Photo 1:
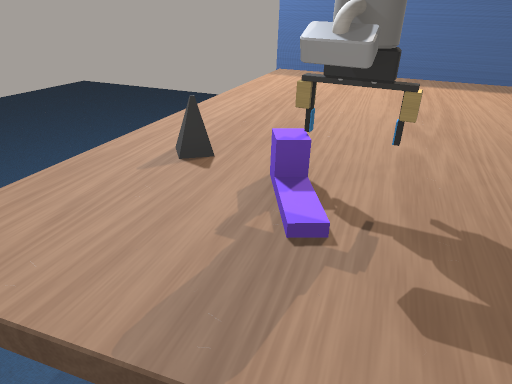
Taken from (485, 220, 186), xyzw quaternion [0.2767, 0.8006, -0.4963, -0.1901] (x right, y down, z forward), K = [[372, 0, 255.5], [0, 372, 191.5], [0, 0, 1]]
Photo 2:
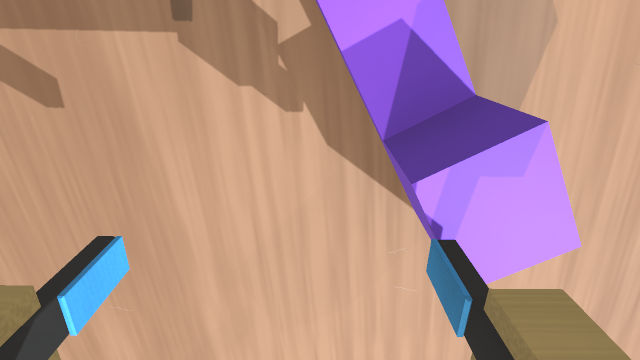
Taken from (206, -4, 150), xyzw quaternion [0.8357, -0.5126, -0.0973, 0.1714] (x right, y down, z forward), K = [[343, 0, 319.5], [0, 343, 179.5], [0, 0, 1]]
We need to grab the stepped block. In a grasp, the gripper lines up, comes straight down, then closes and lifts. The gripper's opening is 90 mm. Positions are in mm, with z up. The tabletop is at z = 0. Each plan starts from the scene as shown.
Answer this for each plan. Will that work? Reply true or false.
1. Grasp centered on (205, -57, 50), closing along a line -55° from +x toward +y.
false
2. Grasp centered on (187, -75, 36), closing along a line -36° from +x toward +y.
true
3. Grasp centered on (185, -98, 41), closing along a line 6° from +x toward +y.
false
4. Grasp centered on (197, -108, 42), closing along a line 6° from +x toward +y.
false
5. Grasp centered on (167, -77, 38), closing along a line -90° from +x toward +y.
false
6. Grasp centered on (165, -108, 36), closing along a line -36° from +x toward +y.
false
